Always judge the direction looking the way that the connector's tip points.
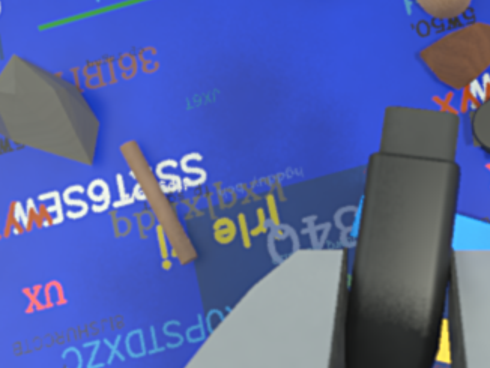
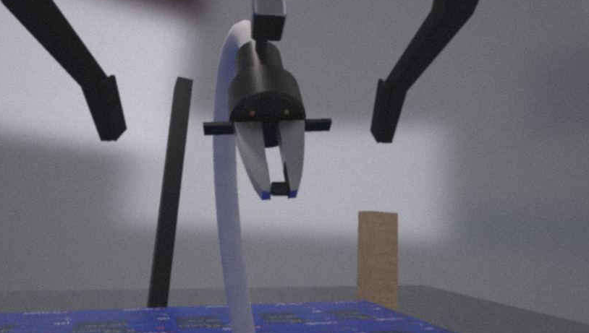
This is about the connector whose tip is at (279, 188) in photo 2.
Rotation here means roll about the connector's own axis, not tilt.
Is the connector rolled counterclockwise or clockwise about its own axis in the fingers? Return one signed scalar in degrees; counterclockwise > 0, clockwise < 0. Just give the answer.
4.0
